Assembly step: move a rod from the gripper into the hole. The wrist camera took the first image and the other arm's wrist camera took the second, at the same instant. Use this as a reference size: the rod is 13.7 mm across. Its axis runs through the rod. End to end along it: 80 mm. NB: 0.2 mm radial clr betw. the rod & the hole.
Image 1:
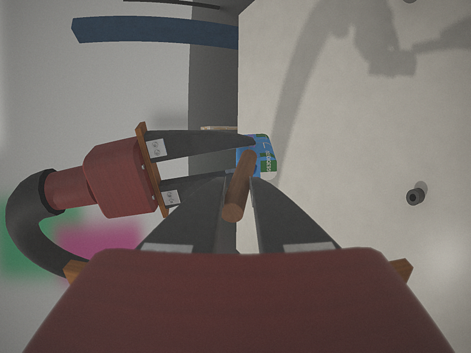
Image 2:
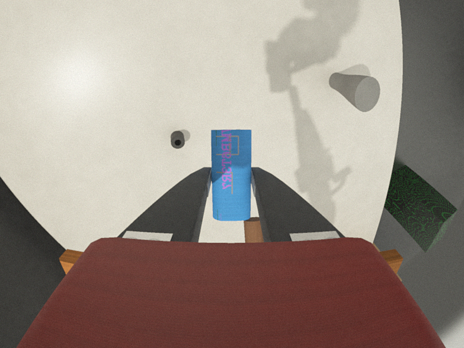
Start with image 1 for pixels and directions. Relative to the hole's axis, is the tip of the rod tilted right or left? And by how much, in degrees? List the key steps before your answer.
Tip at [249, 156]
50 mm back along its center line: [239, 186]
If it were straight, that would be at [252, 190]
The difference has a component of 12.1 px left
At about 1.5 px/mm, that's 12.1 / 1.5 = 8.1 mm
Its back end leans asin(8.1 / 50) = 9° that way, so its tip points right
=> Right, 9°
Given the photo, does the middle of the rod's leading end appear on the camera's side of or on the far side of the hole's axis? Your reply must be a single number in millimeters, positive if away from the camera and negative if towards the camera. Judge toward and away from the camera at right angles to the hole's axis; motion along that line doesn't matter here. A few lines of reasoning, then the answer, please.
Image 1: tip at [249, 156], hole at [249, 168]
Image 2: tip at [253, 219], hole at [232, 214]
Let g be the gap along the axis, d the offset away from image 1's camera, and s the offset to the right in image 1
s ≈ 0.5 mm
In image 1 it looks -10.3 mm out along the axis: 0.49 g + 0.87 d = -10.3
In image 2 it looks 3.5 mm out along the axis: 0.93 g - 0.36 s = 3.5
Solving: g = 4.0 mm, d = -14.1 mm
=> -14.1
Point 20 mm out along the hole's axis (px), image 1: [250, 180]
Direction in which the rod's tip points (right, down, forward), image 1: [0.18, -0.46, 0.87]
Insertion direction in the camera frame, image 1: [0.01, -0.51, 0.86]
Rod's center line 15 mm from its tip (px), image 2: [254, 240]
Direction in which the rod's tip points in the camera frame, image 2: [-0.07, -1.00, -0.03]
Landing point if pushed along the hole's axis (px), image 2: [253, 213]
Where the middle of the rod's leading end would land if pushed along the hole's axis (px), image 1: [248, 154]
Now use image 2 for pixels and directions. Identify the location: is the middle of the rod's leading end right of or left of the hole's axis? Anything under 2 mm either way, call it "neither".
Right
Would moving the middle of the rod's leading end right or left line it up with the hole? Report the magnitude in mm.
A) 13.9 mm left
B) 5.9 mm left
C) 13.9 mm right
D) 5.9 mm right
A
